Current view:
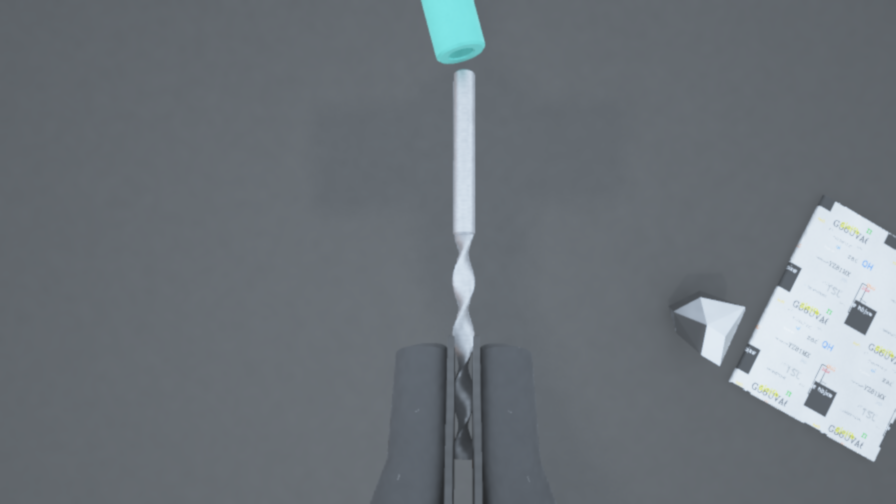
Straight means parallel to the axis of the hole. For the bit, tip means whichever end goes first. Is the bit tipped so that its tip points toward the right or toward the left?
Its tip points toward the right.
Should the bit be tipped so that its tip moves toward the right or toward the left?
Its tip should move toward the left.
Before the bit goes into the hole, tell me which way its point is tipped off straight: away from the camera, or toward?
Away
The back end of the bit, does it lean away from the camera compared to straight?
No
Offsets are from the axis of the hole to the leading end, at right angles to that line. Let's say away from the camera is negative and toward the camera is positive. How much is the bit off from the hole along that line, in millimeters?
-3 mm
